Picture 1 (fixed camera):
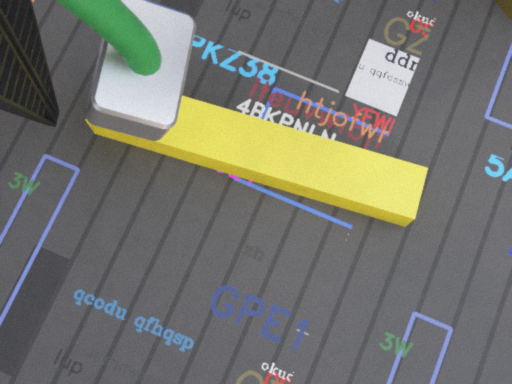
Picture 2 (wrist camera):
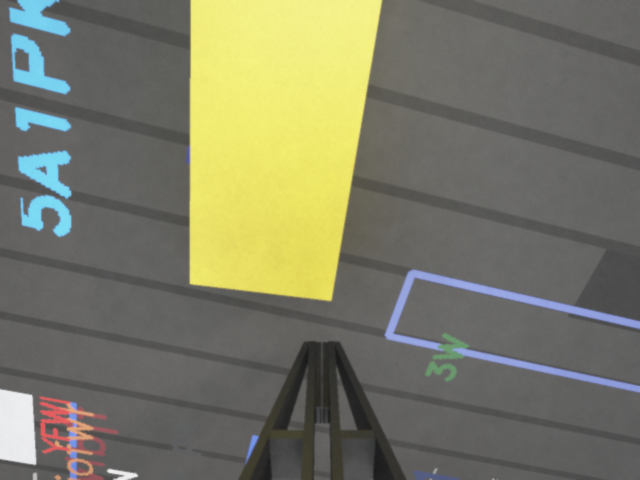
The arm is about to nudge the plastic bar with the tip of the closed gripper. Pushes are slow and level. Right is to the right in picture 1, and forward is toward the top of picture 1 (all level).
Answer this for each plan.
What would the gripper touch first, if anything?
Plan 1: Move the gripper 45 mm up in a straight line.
Nothing
